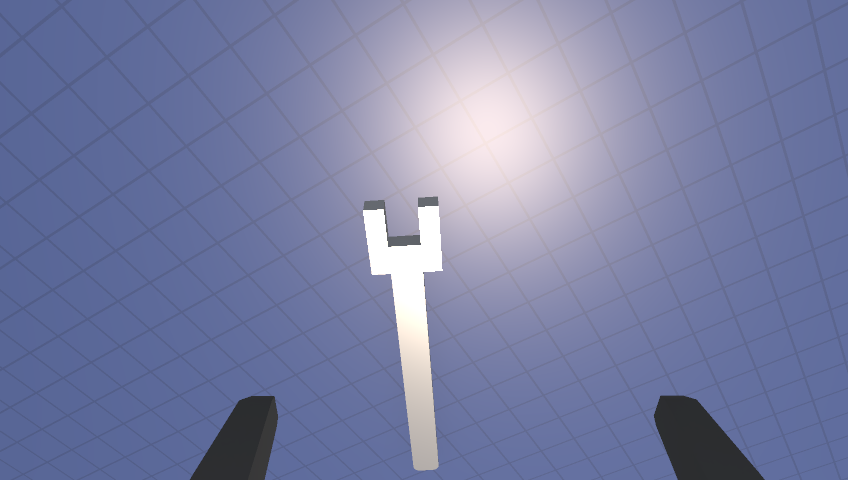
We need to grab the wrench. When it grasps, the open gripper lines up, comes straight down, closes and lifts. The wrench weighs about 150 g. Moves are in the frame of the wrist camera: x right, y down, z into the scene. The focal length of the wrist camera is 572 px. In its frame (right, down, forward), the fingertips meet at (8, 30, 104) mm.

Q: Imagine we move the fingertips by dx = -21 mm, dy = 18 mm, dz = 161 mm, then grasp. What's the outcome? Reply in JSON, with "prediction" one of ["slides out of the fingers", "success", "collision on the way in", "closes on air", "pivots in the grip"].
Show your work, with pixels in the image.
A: Open fingertips: (320, 344) and (469, 344)
Their height above the table: 5 mm
Way in: clear.
The fingers overlap it by 3 mm from their tips.
Width at the pads: 13 mm
Once gripped, the pads press on it head-on.
Weight: about 150 g
Center of mass: (414, 342), 1 mm horizontally from the middle of where it's gripped
The pads can hold that.
Answer: {"prediction": "success"}

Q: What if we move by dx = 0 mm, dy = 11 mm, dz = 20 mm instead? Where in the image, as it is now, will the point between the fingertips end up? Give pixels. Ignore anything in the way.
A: (460, 431)

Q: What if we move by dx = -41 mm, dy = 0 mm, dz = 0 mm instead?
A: (238, 406)
